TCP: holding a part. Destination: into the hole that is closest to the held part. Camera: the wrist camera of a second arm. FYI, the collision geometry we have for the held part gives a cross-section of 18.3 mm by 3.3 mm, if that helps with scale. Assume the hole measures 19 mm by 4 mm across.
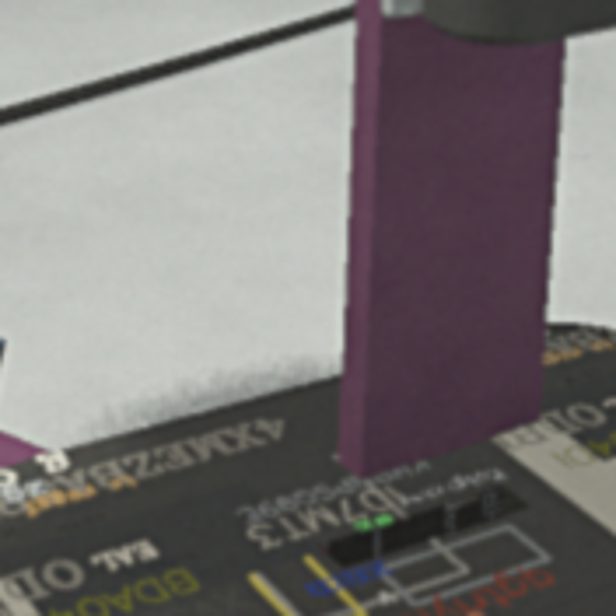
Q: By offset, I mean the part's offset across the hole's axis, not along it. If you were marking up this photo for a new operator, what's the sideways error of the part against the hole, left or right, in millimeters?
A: Right, 1.0 mm
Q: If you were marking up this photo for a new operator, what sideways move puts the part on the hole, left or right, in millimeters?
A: Left, 1.0 mm
